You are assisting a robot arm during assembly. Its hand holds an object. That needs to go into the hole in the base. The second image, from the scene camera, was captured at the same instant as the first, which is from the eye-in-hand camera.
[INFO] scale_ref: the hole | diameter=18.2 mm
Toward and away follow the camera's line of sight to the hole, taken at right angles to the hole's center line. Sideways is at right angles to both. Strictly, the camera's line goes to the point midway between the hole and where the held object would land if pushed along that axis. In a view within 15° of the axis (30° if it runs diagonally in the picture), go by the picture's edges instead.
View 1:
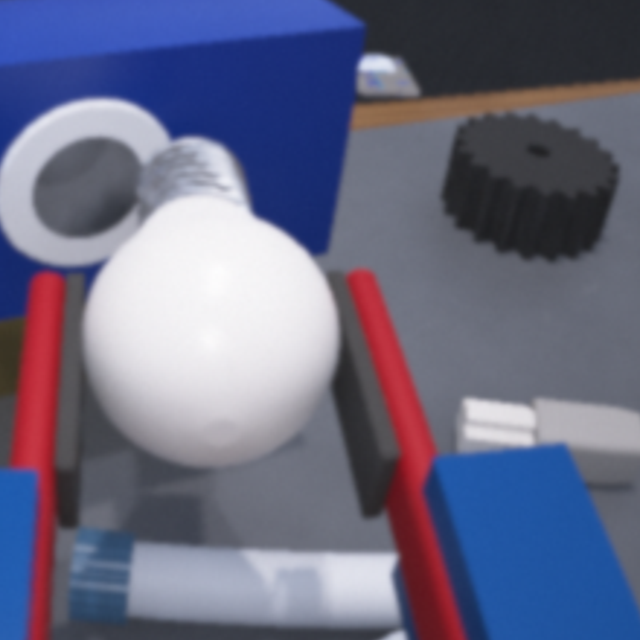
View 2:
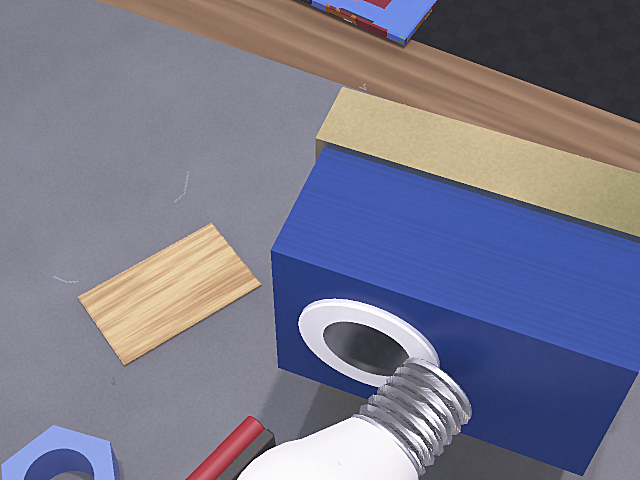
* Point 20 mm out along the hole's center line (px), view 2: (329, 438)
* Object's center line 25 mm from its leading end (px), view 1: (203, 282)
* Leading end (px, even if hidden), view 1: (190, 182)
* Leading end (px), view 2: (438, 388)
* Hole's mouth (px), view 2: (366, 349)

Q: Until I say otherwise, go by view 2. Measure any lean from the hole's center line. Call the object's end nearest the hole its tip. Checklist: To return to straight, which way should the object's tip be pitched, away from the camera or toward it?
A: The tip should be pitched 4° away from the camera.

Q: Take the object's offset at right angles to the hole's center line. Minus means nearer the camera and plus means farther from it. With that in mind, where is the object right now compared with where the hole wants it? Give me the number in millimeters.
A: -1.8 mm
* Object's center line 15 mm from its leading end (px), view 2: (388, 443)
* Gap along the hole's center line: 2.8 mm
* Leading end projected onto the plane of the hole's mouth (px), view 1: (183, 173)
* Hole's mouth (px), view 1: (89, 189)
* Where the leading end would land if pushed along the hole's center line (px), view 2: (443, 376)
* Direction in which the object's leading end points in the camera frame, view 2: [0.66, -0.63, 0.41]

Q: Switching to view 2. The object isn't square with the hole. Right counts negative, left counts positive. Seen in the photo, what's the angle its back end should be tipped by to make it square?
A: -19°

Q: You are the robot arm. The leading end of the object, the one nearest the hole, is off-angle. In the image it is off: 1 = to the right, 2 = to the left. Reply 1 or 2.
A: 1

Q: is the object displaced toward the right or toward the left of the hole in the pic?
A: toward the right

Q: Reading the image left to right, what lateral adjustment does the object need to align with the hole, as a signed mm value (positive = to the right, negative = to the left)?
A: -15.6 mm
